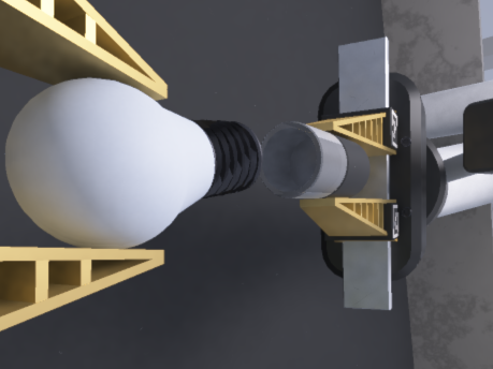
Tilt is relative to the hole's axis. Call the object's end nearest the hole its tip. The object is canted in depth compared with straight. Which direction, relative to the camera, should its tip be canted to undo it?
Away from the camera
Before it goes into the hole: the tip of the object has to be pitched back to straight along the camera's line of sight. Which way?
Away from the lens
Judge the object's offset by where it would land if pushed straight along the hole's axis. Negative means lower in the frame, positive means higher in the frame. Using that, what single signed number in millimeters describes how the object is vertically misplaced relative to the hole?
-1.5 mm
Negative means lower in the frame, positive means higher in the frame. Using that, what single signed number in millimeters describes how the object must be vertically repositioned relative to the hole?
+1.5 mm
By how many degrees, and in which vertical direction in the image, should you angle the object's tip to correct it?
9° down
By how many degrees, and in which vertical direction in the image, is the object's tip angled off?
9° up
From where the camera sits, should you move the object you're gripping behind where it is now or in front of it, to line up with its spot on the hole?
In front
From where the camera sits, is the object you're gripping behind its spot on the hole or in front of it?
Behind
